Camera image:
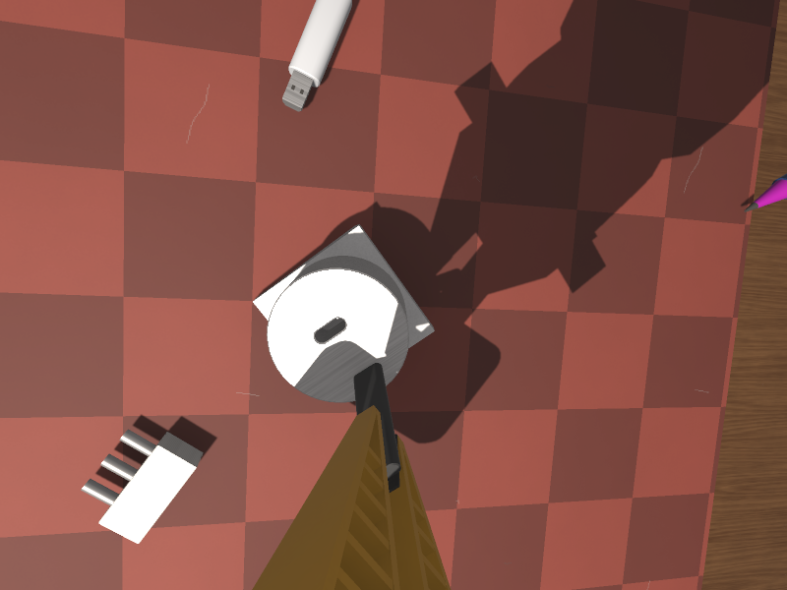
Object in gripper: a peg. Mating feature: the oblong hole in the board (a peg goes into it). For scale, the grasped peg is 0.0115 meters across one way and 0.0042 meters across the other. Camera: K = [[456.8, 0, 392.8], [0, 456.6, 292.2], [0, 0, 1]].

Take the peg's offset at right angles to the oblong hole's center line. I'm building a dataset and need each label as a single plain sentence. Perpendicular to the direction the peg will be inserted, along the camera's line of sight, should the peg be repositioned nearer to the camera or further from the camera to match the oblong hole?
It should be repositioned nearer to the camera.
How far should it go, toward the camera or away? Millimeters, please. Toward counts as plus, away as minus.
+12 mm
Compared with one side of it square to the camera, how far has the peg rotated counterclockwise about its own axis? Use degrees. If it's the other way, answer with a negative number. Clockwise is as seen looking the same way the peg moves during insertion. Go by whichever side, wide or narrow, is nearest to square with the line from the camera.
29
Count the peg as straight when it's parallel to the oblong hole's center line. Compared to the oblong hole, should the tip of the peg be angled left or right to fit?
Right.
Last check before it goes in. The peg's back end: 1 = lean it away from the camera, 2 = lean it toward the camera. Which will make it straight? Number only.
2
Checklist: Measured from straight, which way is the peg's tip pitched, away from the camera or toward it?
The tip is pitched 11° toward the camera.
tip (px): (367, 372)
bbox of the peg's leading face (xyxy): [353, 362, 382, 382]
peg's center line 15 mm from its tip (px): (371, 400)
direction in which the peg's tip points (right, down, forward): [-0.13, -0.45, 0.88]
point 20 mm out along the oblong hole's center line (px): (322, 351)
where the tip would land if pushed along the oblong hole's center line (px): (367, 370)
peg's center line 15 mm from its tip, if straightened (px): (366, 391)
